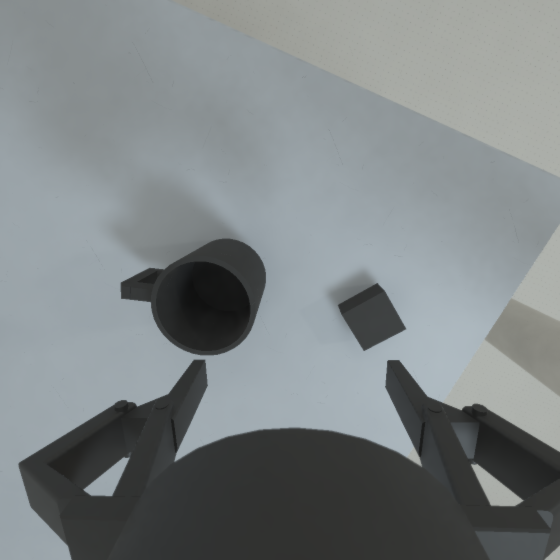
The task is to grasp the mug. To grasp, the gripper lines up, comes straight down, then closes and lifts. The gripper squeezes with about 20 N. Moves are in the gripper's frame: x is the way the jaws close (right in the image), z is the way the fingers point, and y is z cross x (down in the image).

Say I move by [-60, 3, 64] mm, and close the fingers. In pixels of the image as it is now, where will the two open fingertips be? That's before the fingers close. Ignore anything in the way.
[146, 325] and [269, 325]

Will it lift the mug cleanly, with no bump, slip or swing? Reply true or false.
true
